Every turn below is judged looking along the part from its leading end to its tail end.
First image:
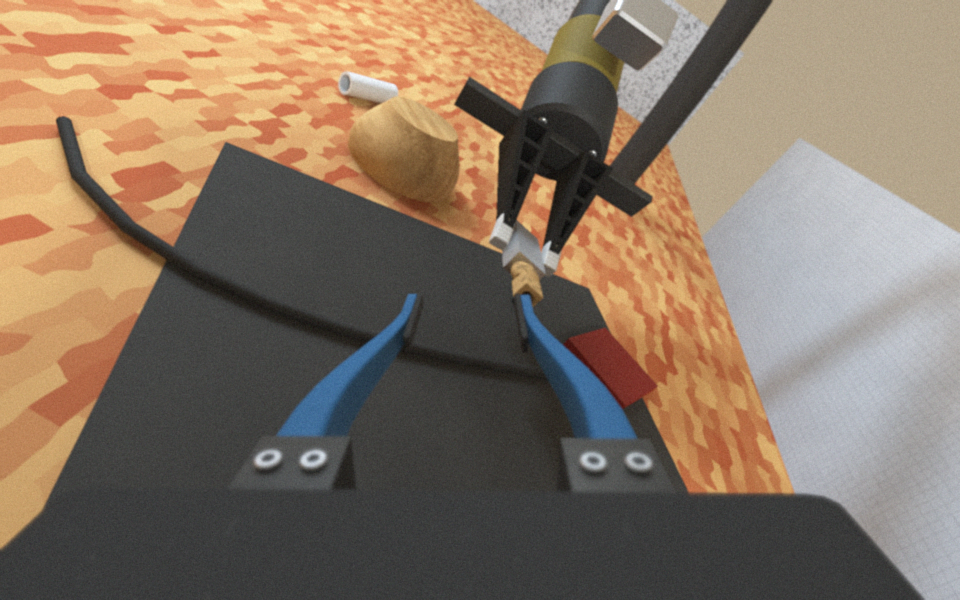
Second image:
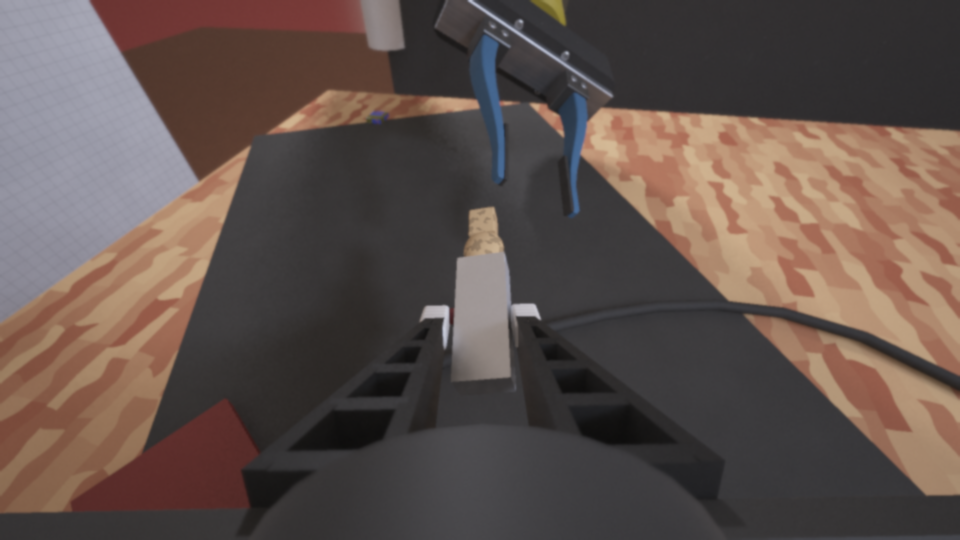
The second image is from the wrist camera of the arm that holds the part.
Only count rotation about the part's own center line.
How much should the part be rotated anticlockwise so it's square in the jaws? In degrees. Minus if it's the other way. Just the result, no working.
11.5

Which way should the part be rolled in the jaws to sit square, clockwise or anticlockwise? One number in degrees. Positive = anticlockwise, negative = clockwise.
11.5
